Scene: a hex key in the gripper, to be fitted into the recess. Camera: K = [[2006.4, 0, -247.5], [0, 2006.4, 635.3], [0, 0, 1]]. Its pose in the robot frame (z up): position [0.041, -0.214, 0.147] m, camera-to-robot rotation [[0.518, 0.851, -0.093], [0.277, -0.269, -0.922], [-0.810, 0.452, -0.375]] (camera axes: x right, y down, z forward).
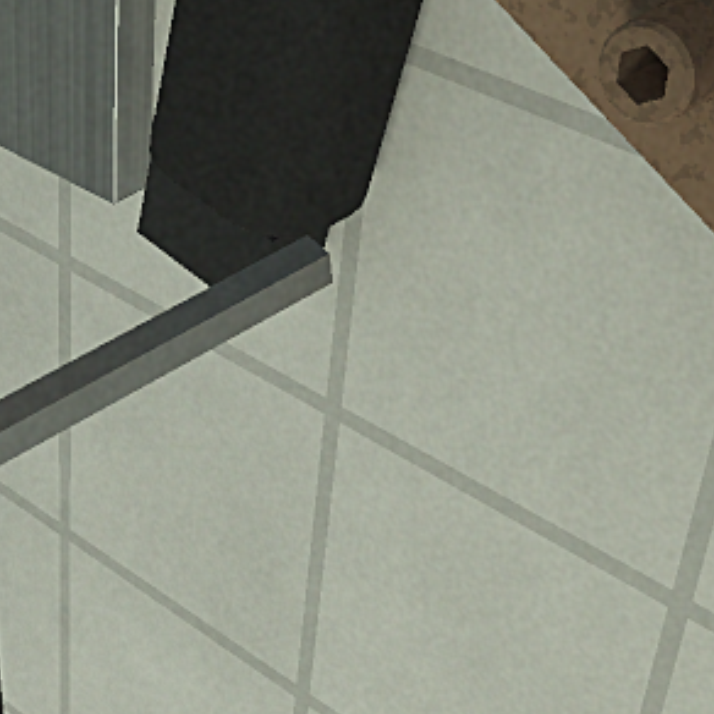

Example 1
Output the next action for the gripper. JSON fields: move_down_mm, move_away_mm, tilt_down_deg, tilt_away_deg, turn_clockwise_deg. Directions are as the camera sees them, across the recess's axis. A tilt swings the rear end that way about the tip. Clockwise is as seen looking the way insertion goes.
{"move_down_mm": -0.6, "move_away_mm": 0.2, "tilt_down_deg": 0, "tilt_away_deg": 0, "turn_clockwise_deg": 12}
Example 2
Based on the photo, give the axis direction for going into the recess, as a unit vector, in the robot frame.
[0.00, 0.00, -1.00]
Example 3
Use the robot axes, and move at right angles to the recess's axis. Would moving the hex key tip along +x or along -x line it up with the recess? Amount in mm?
-x, 1 mm
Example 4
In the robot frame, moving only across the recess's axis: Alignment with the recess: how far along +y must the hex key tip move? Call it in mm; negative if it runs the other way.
0
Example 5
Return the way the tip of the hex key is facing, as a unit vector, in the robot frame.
[0.00, 0.00, -1.00]
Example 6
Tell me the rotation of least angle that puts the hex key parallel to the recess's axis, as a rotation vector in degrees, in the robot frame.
[0, 0, 0]
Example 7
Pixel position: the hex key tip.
[313, 262]
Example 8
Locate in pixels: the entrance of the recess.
[642, 75]
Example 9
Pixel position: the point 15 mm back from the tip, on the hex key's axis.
[147, 352]
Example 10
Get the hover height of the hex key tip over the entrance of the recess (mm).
35 mm
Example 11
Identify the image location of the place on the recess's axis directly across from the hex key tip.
[307, 255]
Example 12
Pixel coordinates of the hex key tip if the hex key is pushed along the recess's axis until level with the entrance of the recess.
[648, 81]
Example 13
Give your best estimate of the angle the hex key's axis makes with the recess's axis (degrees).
0°
